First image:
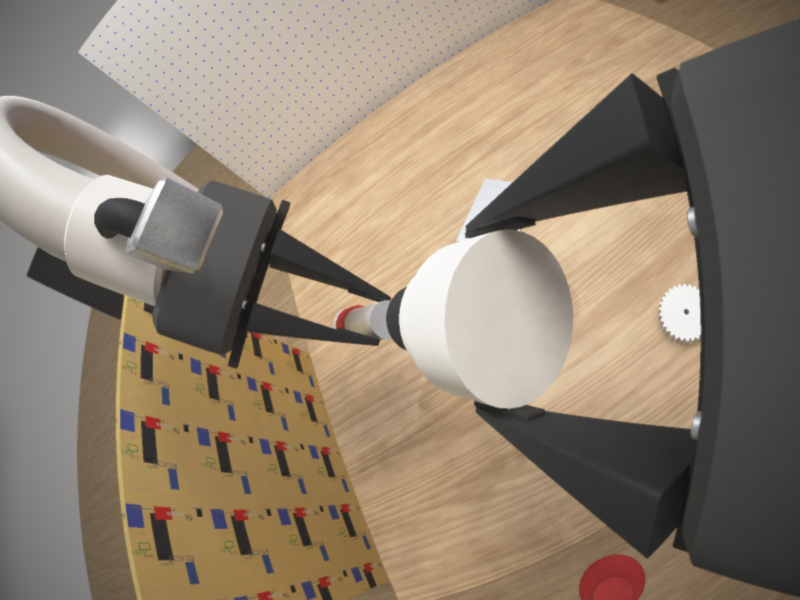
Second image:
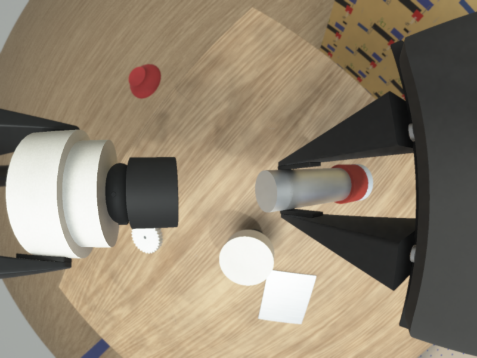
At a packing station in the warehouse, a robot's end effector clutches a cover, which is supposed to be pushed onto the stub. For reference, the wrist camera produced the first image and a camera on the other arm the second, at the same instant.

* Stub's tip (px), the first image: (388, 319)
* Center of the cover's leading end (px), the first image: (416, 318)
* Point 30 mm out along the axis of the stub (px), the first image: (408, 317)
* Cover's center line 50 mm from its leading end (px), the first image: (482, 318)
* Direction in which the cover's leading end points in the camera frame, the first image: [-0.44, 0.04, 0.90]
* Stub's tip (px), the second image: (265, 191)
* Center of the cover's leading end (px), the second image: (175, 192)
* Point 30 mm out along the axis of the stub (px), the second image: (214, 195)
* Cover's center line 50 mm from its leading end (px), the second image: (72, 194)
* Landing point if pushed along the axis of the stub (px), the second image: (268, 185)
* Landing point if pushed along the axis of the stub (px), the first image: (381, 323)
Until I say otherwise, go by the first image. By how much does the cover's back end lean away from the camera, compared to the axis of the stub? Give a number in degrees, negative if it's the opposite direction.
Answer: 3.3
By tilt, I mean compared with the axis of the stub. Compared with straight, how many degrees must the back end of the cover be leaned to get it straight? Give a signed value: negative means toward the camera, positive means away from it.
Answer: -3.3°
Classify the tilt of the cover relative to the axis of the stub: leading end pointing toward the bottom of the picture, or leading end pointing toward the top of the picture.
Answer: Up
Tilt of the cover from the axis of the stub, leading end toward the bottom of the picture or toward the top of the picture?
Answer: Up
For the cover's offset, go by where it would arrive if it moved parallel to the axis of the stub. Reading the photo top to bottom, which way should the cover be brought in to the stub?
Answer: Toward the top
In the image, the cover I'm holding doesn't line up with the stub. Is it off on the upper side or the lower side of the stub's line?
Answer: lower
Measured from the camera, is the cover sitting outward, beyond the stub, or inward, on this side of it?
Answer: Inward
